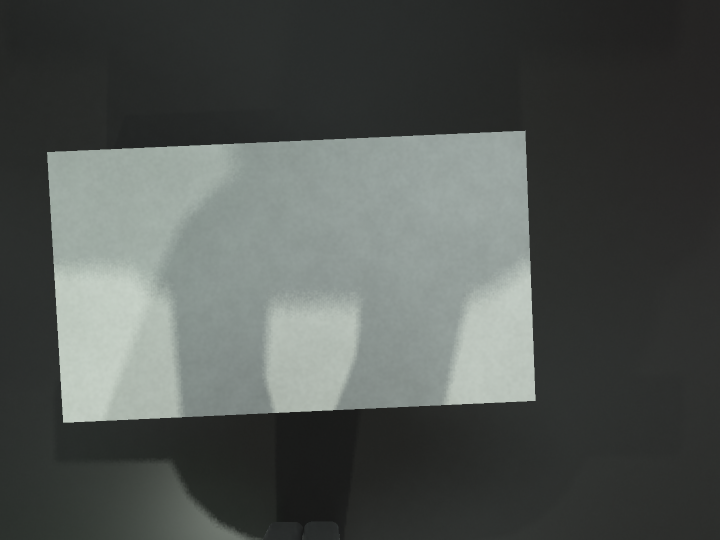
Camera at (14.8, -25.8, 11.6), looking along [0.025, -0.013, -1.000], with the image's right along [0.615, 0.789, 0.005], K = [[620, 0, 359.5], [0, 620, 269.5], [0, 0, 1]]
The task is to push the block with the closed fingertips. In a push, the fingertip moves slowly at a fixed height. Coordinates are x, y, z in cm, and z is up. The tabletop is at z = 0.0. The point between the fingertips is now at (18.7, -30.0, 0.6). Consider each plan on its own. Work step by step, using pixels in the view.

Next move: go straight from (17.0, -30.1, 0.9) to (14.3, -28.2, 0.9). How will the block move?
Center of mass: (299, 274)
Path: (236, 506) to (227, 317)
Looking along the push, its line passes 1.3 cm left of the center of mass.
Pushing on the left turns it clockwise.
Answer: It slides, and turns clockwise by about 20° (seen from above).

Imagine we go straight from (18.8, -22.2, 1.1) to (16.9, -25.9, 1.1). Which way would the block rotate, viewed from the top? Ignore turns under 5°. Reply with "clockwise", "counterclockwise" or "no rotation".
Center of mass: (299, 274)
Path: (672, 310) to (429, 354)
Looking along the push, its line passes 1.7 cm left of the center of mass.
Pushing on the left turns it clockwise.
Answer: clockwise
